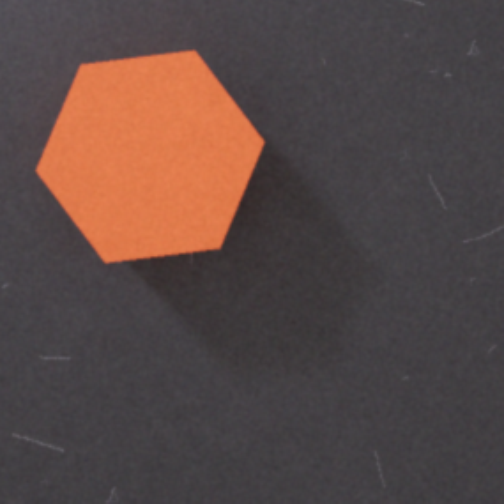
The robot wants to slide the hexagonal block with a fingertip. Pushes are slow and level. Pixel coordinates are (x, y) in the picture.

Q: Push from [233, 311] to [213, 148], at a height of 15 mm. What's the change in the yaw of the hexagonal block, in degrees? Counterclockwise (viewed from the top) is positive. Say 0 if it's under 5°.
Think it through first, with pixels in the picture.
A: In the picture, it goes mostly up.
The center of mass is at [153, 157].
The push's line passes right of the center of mass.
Pushing up, right of the center of mass, turns it counterclockwise.
Answer: 33
